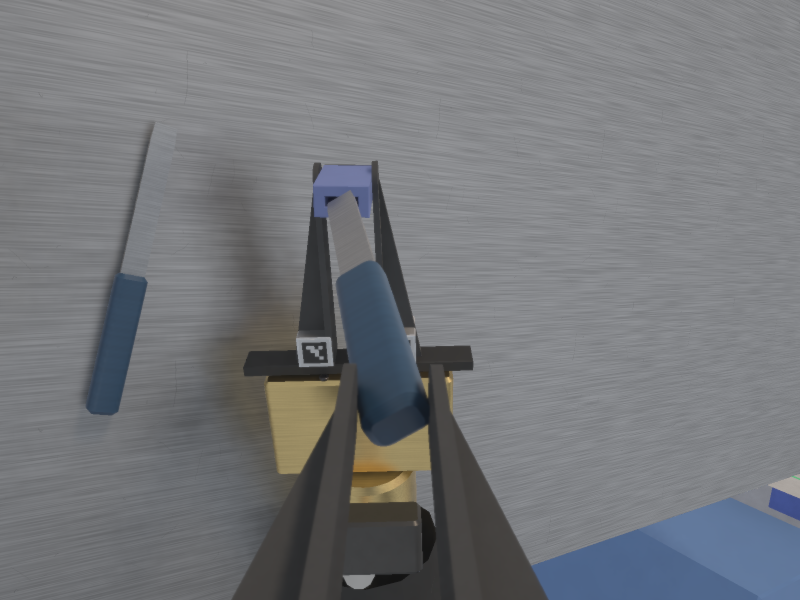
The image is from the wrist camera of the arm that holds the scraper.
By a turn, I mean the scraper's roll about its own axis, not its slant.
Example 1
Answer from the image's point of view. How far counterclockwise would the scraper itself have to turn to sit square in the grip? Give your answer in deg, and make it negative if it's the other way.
-29.6
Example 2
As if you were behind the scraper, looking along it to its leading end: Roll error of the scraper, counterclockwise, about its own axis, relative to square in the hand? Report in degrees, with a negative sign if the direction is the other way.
+29.6
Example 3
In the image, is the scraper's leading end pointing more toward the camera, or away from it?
away
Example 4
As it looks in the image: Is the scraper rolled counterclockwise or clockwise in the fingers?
counterclockwise
